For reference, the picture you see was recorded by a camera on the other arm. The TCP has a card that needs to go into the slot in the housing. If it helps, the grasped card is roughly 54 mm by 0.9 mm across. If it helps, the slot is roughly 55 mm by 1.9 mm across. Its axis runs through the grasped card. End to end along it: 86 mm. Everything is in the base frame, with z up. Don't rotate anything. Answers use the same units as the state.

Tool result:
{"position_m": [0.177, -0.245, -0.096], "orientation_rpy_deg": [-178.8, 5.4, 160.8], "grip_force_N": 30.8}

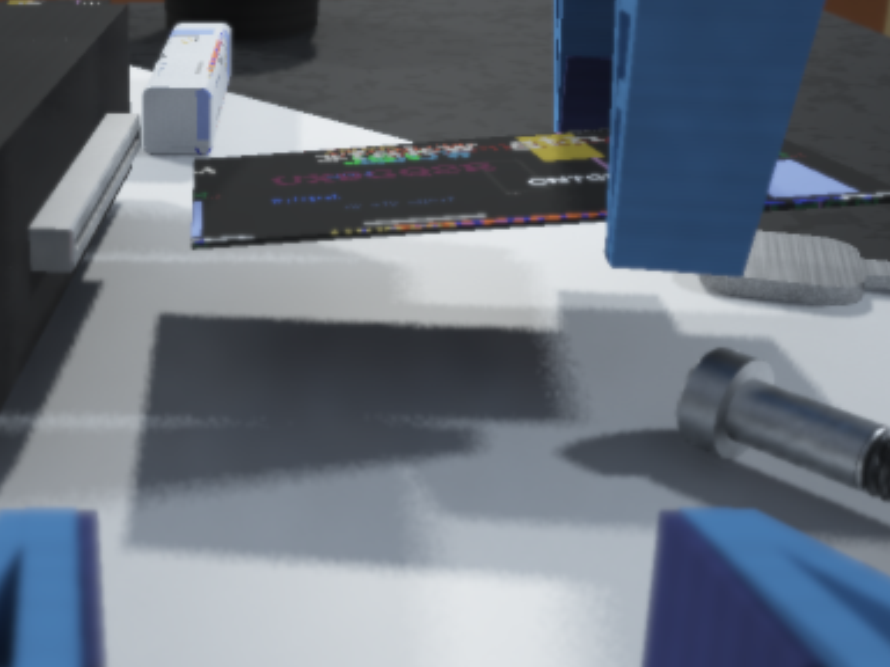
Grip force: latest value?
30.8 N
